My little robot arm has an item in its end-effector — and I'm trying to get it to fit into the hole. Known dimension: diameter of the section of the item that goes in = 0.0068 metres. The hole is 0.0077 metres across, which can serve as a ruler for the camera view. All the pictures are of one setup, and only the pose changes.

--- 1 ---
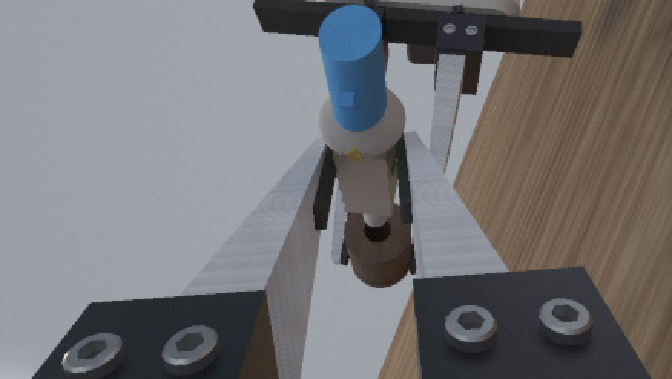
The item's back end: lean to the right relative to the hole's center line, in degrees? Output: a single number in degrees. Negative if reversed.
0.0
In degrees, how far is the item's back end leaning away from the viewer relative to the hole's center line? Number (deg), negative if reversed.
0.0
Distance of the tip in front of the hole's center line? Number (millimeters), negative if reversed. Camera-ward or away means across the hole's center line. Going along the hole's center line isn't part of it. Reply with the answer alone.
0.0
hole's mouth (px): (377, 229)
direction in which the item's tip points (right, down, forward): [0.02, 0.62, 0.78]

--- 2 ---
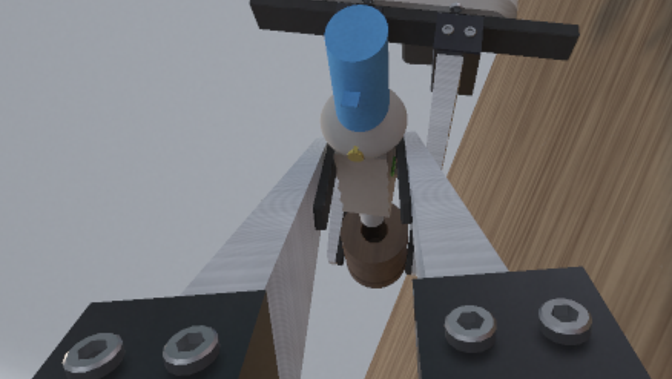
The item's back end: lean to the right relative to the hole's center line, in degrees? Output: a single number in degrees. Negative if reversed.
0.0
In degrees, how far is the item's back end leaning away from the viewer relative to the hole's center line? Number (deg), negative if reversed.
0.0
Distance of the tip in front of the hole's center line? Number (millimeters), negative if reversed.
-0.3
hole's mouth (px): (374, 229)
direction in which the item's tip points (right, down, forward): [-0.01, 0.62, 0.78]

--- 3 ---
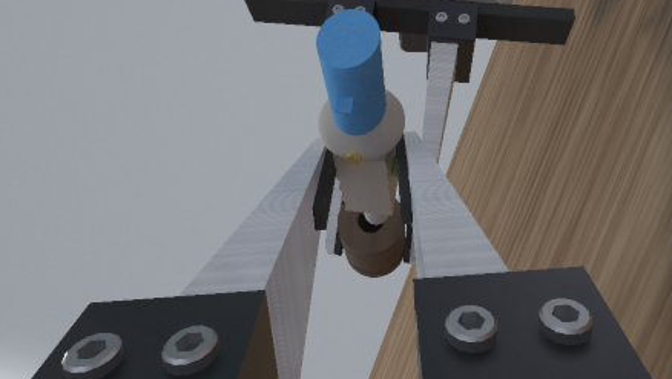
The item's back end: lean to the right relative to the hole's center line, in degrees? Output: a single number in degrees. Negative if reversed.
-0.5
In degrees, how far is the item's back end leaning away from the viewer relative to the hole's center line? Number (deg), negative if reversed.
0.0
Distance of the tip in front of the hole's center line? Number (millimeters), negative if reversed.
1.6
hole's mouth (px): (370, 219)
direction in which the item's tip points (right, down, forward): [0.03, 0.60, 0.80]

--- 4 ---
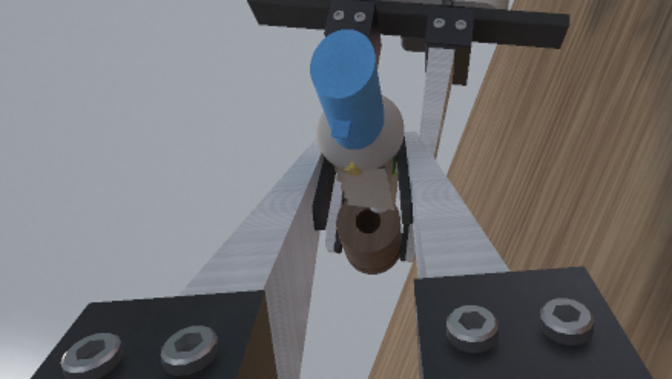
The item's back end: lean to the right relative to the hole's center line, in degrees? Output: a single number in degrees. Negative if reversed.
-2.1
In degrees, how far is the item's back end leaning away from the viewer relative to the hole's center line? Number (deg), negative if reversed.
-5.2
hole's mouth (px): (368, 220)
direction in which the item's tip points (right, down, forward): [0.05, 0.50, 0.86]

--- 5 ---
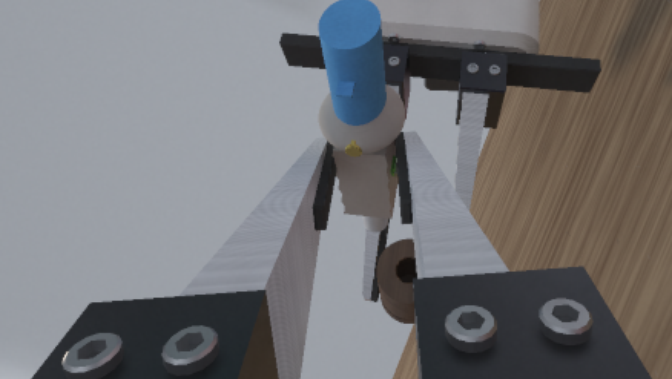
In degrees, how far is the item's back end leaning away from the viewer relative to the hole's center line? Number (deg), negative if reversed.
3.0
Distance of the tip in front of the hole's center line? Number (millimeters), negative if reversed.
-6.2
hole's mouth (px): (408, 269)
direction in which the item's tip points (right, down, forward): [0.03, 0.66, 0.75]
